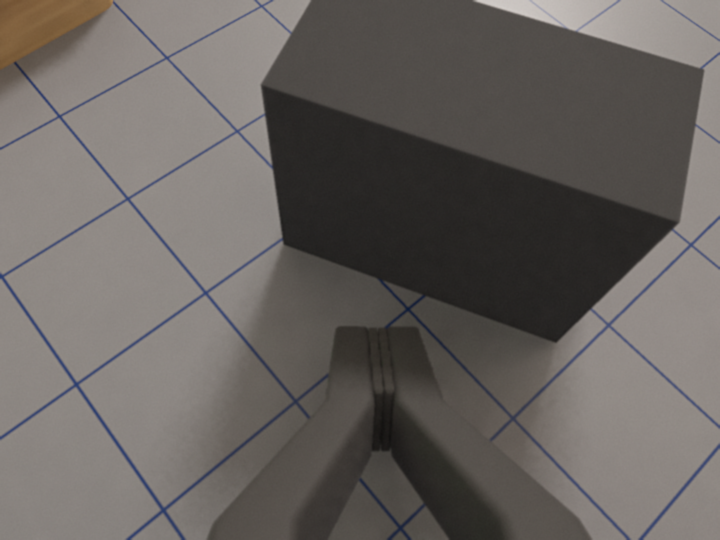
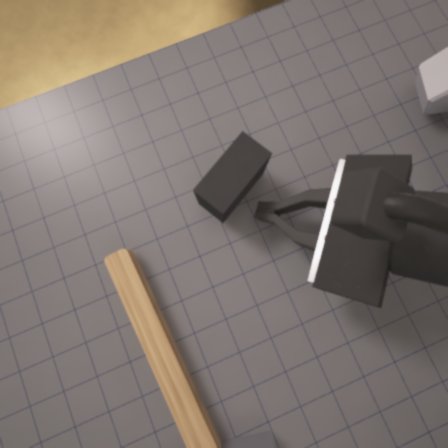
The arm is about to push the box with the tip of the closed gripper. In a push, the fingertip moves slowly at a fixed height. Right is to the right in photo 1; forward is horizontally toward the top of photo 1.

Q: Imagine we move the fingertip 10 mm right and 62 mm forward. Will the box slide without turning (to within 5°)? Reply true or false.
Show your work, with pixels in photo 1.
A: The push goes from (375, 355) to (409, 132).
In photo 1, it goes mostly up.
The center of mass is at (457, 172). Projected to the push's height, it's at (444, 213).
The push's line passes left of the center of mass.
Pushing up, left of the center of mass, turns it clockwise.
Answer: false
